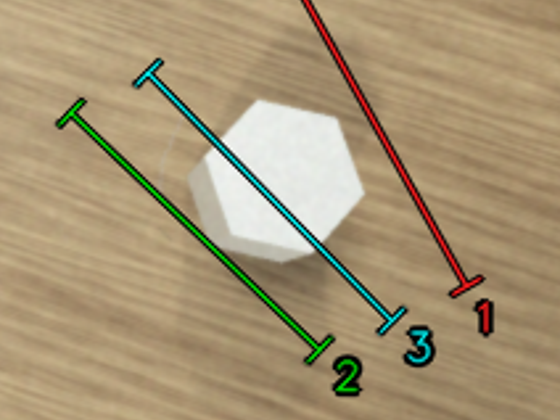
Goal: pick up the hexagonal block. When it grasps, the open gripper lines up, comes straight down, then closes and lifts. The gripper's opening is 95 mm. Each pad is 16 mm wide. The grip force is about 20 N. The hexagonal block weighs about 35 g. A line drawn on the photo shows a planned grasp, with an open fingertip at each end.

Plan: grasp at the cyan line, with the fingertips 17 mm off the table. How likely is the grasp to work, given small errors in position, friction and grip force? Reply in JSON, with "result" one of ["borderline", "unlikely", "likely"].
{"result": "likely"}
